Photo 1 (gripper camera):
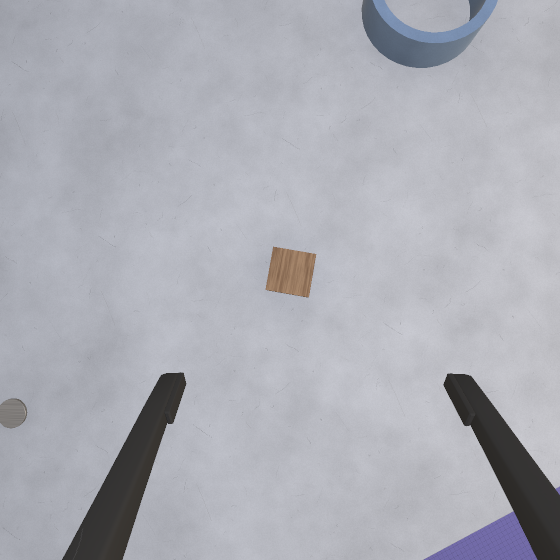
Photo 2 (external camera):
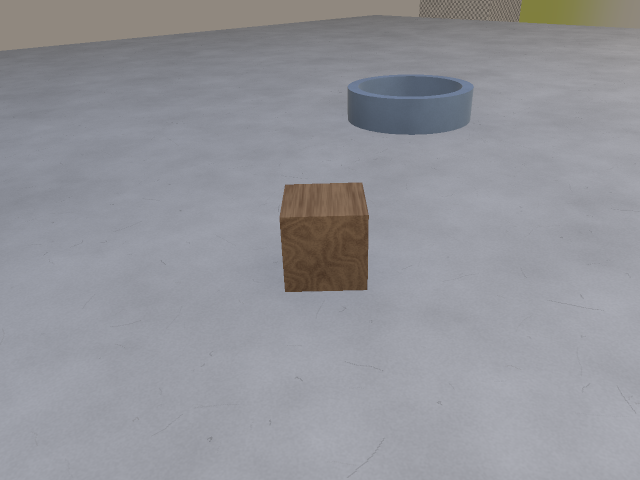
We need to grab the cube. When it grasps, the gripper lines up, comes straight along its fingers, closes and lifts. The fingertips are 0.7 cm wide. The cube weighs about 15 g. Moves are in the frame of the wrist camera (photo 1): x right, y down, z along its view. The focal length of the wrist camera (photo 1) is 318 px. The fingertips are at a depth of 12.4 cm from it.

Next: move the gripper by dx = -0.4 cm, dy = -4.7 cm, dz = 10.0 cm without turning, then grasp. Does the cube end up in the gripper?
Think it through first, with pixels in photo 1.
Open fingertips: (221, 268) and (364, 267)
Their height above the table: 1.6 cm
Way in: clear.
The fingers overlap it by 1.9 cm from their tips.
Width at the pads: 3.1 cm
Once gripped, the pads press on it about 5° from head-on.
Weight: about 15 g
Center of mass: (290, 273)
The pads can hold that.
Answer: Yes.

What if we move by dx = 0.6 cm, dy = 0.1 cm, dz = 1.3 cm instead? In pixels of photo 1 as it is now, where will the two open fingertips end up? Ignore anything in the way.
(207, 369) and (442, 370)
